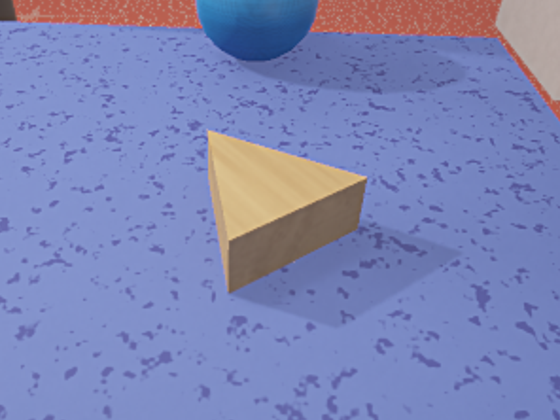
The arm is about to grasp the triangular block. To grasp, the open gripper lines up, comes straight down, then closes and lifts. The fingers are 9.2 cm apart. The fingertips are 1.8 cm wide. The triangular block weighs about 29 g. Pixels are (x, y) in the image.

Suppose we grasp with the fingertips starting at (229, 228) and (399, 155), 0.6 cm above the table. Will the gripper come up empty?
Yes.
